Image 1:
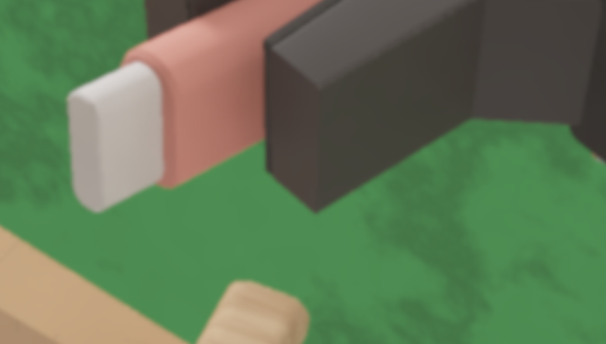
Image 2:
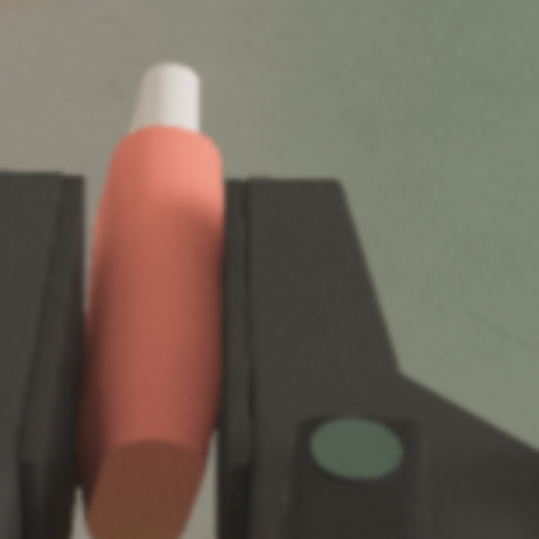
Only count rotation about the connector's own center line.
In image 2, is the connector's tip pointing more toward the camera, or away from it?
away
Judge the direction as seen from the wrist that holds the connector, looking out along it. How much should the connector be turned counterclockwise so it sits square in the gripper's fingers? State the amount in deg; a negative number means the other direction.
11.3
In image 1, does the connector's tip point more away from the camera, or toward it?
toward
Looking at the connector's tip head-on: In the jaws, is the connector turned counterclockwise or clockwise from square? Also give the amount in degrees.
11.3° counterclockwise
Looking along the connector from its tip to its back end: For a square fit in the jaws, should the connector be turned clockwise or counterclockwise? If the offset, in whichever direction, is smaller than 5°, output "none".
clockwise
